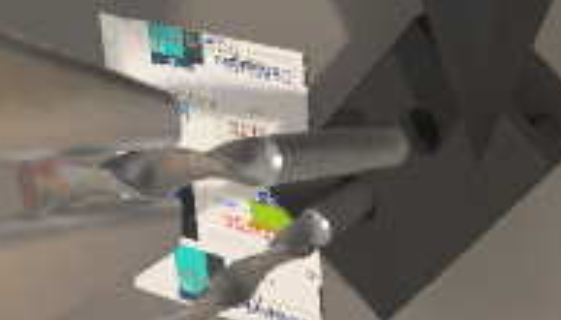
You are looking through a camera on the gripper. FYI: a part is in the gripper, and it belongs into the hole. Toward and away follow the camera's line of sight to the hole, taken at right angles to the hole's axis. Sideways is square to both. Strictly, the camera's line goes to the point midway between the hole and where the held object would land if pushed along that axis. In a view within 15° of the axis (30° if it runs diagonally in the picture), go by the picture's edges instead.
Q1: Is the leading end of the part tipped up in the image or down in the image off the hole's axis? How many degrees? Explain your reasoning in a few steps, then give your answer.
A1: Leading end at (393, 144)
50 mm back along its center line: (111, 179)
If it were straight, that would be at (143, 317)
The difference has a component of 131.1 px up in the image
At about 9.23 px/mm, that's 131.1 / 9.23 = 14.2 mm
Its rear end leans asin(14.2 / 50) = 16° that way, so its leading end points down in the image
Answer: 16° down

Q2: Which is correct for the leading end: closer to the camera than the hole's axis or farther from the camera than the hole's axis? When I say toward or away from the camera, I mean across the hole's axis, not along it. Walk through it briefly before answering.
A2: Leading end at (393, 144), hole at (418, 131)
Gap along the axis ≈ 15.8 mm
Pushed straight in, it lands at (449, 105)
Its miss has a component of 40.5 px closer to the camera
Scale that way ≈ 5.05 px/mm
Offset = 40.5 / 5.05 = 8.0 mm
Answer: Closer

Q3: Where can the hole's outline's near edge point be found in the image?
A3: (433, 121)

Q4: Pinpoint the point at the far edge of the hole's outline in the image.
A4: (403, 142)

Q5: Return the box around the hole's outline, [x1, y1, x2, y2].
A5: [398, 109, 438, 154]

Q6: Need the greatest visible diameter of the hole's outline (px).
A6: 48

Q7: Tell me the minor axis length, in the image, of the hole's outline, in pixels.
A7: 37

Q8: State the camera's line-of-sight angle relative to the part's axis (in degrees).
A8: 38

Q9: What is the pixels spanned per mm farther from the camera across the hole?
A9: 4.9

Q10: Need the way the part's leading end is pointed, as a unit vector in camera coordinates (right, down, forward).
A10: [0.56, -0.02, 0.83]

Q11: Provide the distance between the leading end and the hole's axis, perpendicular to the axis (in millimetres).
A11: 8.0
